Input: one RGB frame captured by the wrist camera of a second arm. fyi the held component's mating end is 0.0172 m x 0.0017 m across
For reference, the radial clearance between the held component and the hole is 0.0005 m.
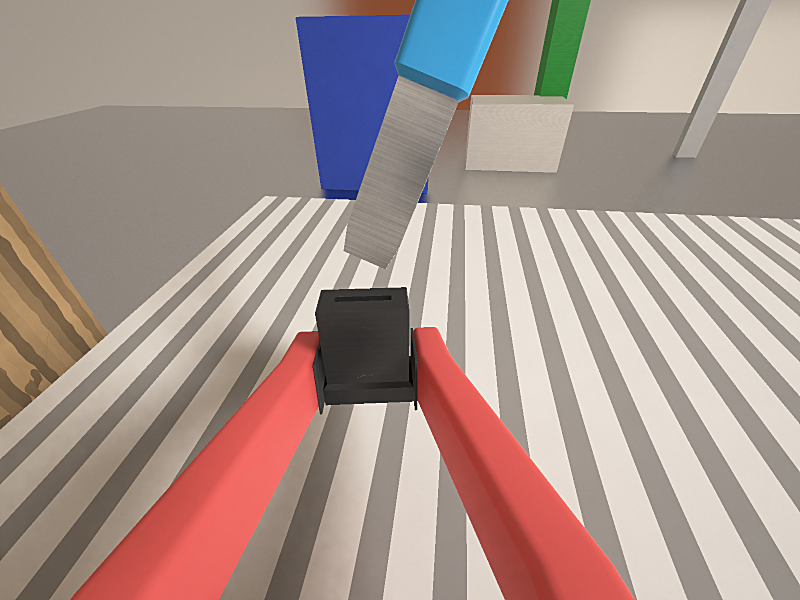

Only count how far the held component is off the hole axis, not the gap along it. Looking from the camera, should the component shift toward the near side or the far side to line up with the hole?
Near side
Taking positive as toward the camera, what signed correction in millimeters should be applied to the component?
+4.2 mm
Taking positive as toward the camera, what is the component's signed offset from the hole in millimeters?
-4.2 mm
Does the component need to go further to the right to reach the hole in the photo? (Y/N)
N
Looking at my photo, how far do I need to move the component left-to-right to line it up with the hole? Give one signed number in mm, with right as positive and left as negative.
-1.4 mm
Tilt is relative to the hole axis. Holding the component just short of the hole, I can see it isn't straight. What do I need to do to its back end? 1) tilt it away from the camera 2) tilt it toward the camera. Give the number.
2
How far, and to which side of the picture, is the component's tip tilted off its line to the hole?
24° to the left
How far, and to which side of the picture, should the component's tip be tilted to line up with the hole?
24° to the right
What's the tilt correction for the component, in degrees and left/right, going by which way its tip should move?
24° right
